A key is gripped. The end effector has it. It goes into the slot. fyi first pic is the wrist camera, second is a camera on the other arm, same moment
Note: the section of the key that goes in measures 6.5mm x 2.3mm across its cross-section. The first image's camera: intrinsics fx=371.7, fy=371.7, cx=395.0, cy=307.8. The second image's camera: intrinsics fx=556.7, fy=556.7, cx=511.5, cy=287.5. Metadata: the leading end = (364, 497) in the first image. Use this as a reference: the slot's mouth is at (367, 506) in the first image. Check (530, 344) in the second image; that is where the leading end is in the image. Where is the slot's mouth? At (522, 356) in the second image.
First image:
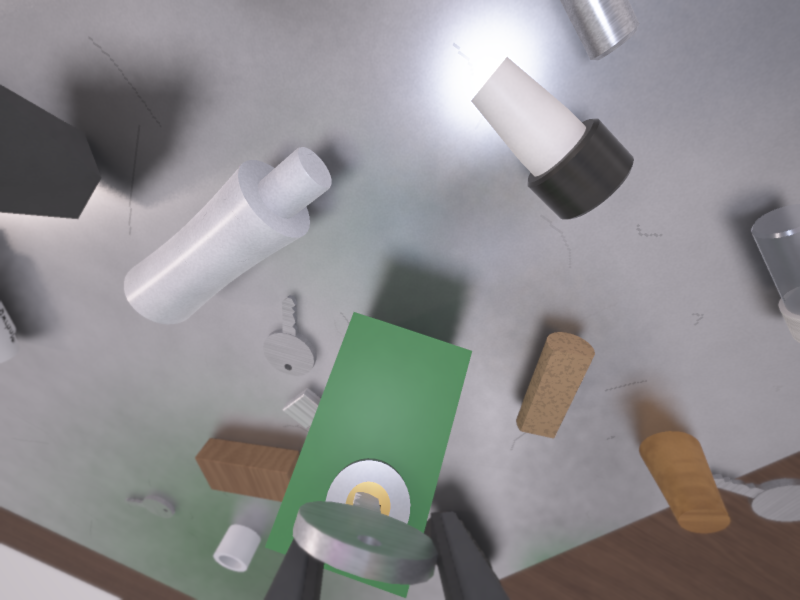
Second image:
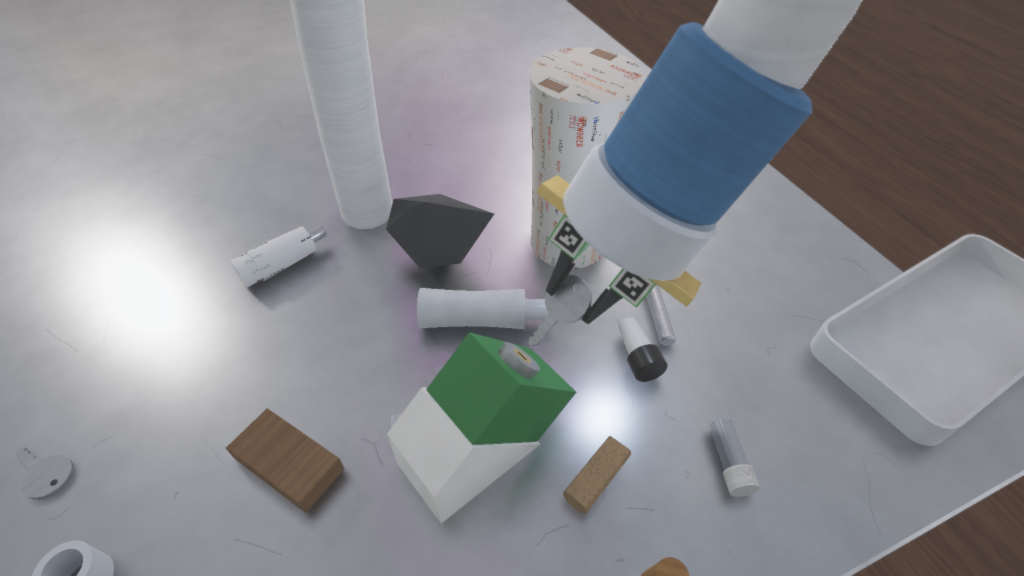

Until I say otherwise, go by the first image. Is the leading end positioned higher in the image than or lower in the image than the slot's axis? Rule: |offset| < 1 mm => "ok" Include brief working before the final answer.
Leading end at (364, 497), slot at (367, 506)
Gap along the axis ≈ 7.0 mm
Pushed straight in, it lands at (365, 492)
Its miss has a component of 13.7 px toward the top of the picture
Scale that way ≈ 3.98 px/mm
Offset = 13.7 / 3.98 = 3.4 mm
So: higher
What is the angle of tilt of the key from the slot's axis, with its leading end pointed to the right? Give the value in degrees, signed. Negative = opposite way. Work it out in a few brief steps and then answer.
Leading end at (364, 497)
30 mm back along its center line: (365, 533)
If it were straight, that would be at (360, 530)
The difference has a component of 5.4 px to the right
At about 5.47 px/mm, that's 5.4 / 5.47 = 1.0 mm
Its back end leans asin(1.0 / 30) = 2° that way, so its leading end points to the left
So: -2
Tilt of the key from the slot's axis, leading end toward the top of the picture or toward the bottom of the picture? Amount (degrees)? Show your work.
Leading end at (364, 497)
30 mm back along its center line: (365, 533)
If it were straight, that would be at (360, 530)
The difference has a component of 2.5 px toward the bottom of the picture
At about 6.16 px/mm, that's 2.5 / 6.16 = 0.4 mm
Its back end leans asin(0.4 / 30) = 1° that way, so its leading end points toward the top of the picture
So: 1° up
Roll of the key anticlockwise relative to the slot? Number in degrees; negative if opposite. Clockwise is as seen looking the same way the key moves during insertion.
3
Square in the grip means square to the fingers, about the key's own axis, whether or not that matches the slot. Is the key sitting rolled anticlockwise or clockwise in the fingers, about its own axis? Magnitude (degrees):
20° clockwise
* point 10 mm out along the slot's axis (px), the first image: (367, 515)
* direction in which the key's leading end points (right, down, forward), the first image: [-0.09, 0.27, 0.96]
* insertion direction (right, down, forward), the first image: [-0.05, 0.28, 0.96]
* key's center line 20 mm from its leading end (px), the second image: (553, 316)
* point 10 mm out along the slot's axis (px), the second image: (533, 341)
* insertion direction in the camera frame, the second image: [-0.60, 0.79, 0.14]
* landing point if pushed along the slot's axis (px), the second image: (522, 354)
